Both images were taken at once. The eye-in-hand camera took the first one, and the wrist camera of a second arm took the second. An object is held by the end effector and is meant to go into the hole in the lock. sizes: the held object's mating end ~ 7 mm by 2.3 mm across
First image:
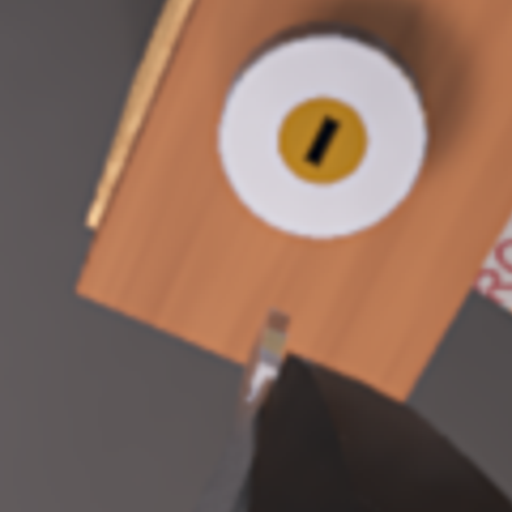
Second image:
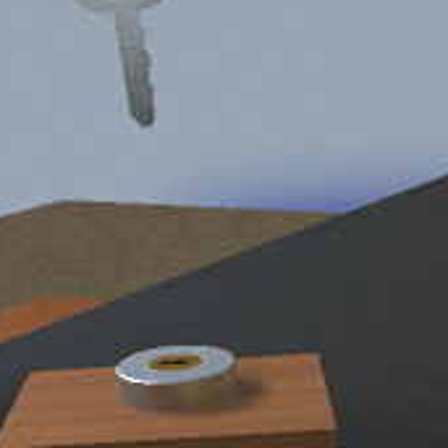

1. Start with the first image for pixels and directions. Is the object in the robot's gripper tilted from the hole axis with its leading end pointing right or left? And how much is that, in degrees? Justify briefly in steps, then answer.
Leading end at (275, 317)
30 mm back along its center line: (239, 466)
If it were straight, that would be at (264, 454)
The difference has a component of 25.0 px left
At about 10.25 px/mm, that's 25.0 / 10.25 = 2.4 mm
Its back end leans asin(2.4 / 30) = 5° that way, so its leading end points right
Answer: Right, 5°
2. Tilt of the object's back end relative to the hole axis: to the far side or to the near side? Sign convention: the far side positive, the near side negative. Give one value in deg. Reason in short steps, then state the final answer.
If it were straight, the object would be seen about 26° from end-on
It's seen about 30° from end-on
Its back end leans 30 - 26 = 4° to the far side, so its leading end points to the near side
Answer: +4
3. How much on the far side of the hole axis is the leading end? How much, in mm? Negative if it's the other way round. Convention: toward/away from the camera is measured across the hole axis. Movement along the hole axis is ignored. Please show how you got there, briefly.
The first image: leading end at (275, 317), hole at (322, 141)
The second image: leading end at (148, 126), hole at (175, 362)
Let g be the gap along the axis, d the offset away from the first image's camera, and s the offset to the right in the first image
s ≈ -4.7 mm
In the first image it looks 19.2 mm out along the axis: 0.34 g + 0.94 d + 0.03 s = 19.2
In the second image it looks 55.7 mm out along the axis: 0.95 g - 0.1 d - 0.29 s = 55.7
Solving: g = 57.2 mm, d = -0.1 mm
Answer: -0.1
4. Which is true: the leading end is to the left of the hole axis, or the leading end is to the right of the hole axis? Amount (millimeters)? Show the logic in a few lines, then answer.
Leading end at (275, 317), hole at (322, 141)
Gap along the axis ≈ 57.0 mm
Pushed straight in, it lands at (289, 139)
Its miss has a component of 33.1 px left
Scale that way ≈ 7.04 px/mm
Offset = 33.1 / 7.04 = 4.7 mm
Answer: Left, 4.7 mm
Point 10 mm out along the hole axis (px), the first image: (321, 167)
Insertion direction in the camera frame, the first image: [0.05, -0.58, 0.82]
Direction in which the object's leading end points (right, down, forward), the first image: [0.13, -0.61, 0.78]
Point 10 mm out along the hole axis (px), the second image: (171, 323)
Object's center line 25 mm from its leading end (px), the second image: (129, 17)
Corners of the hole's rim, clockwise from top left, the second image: (160, 362), (190, 360), (189, 363), (160, 365)
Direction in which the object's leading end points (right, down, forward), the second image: [0.17, 0.96, 0.22]
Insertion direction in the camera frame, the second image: [0.09, 0.95, 0.28]
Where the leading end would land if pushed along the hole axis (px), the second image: (168, 357)
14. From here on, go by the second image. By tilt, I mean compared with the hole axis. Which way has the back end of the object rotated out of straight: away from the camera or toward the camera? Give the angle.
Away from the camera, 3°
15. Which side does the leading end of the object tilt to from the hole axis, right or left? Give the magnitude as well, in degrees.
Right, 5°
